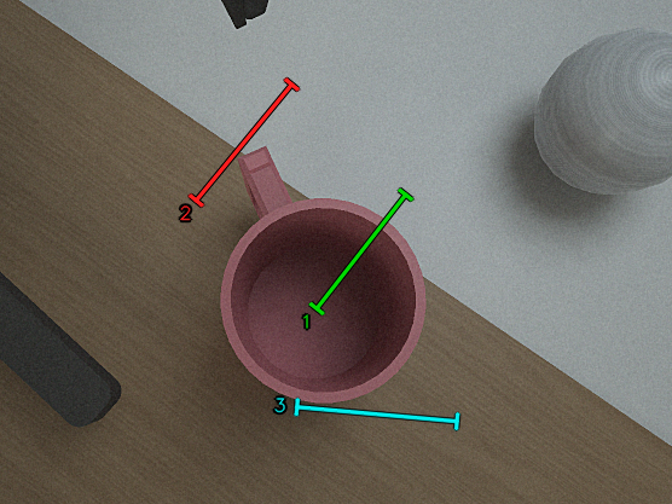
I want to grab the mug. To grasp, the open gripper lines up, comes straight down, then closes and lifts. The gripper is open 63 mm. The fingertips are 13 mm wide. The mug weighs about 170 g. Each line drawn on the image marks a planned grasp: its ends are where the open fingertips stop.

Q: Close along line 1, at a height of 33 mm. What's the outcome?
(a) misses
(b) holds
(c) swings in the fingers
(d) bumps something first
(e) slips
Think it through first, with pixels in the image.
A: Open fingertips: (316, 308) and (405, 194)
Way in: clear.
The fingers overlap it by 44 mm from their tips.
Width at the pads: 4 mm
Once gripped, the pads press on it head-on.
Weight: about 170 g
Center of mass: (311, 294), 31 mm horizontally from the middle of where it's gripped
The pads can hold that.
Answer: b
